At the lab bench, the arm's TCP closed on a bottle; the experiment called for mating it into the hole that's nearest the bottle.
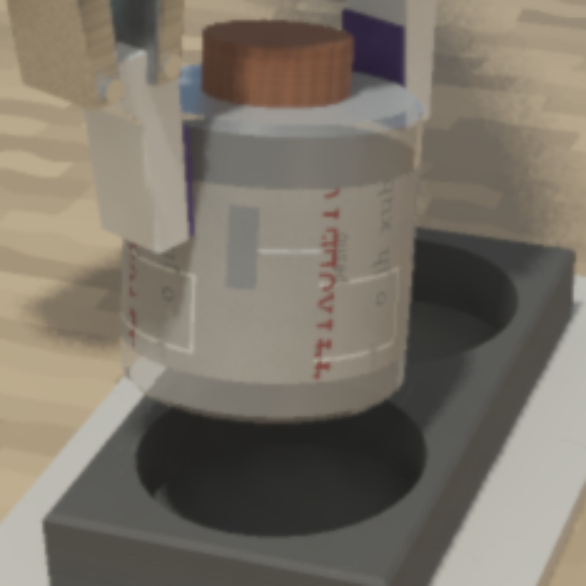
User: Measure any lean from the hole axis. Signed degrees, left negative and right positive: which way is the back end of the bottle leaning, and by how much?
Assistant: +5°

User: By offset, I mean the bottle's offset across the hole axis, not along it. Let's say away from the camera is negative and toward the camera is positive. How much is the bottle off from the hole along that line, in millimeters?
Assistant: -3.7 mm

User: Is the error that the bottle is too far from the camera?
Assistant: Yes

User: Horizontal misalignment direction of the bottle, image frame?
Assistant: left

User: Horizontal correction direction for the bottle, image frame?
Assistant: right

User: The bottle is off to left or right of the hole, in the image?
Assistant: Left

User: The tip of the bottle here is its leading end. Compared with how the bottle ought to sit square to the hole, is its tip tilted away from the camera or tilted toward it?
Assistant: Toward it

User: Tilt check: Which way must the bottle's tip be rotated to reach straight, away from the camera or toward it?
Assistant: The tip must be rotated 11° away from the camera.
